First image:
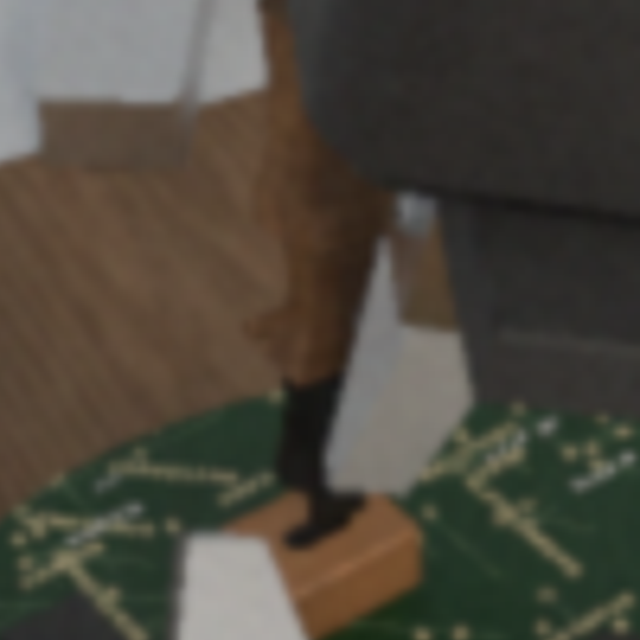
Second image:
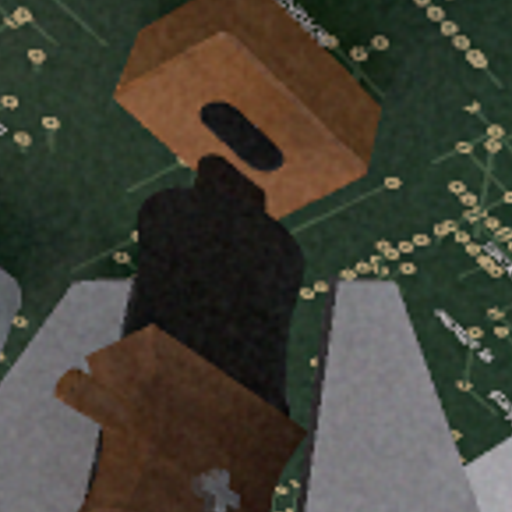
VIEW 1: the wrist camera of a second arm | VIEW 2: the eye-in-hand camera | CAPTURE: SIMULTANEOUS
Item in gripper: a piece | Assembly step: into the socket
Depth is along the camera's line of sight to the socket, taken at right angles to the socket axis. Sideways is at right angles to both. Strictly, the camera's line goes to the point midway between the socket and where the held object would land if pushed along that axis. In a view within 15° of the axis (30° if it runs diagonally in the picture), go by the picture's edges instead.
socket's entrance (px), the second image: (242, 137)
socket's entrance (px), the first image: (317, 529)
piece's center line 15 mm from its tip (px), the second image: (210, 334)
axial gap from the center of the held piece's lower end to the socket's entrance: 2.6 mm

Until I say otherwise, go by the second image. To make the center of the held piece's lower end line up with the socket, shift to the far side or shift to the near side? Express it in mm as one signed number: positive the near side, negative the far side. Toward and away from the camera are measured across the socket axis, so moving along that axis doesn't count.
2.0

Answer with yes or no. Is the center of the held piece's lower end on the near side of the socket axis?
no
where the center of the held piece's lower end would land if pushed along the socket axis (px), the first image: (338, 531)

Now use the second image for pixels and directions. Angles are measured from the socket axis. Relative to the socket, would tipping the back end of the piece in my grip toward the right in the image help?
No

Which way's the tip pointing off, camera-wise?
Toward the camera.
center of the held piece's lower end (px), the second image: (233, 178)
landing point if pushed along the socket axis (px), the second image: (240, 156)
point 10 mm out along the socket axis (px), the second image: (214, 228)
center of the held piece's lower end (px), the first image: (337, 513)
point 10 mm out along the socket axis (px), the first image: (314, 455)
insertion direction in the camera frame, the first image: [-0.05, 0.70, 0.72]

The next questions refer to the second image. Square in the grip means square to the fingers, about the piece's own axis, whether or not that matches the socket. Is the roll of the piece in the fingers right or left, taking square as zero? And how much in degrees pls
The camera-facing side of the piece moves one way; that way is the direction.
29.7° left
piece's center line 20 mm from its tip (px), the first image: (349, 345)

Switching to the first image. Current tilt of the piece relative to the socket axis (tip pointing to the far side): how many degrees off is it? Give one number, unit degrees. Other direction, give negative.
-4.8

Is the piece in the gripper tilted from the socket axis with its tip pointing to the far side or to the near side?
near side
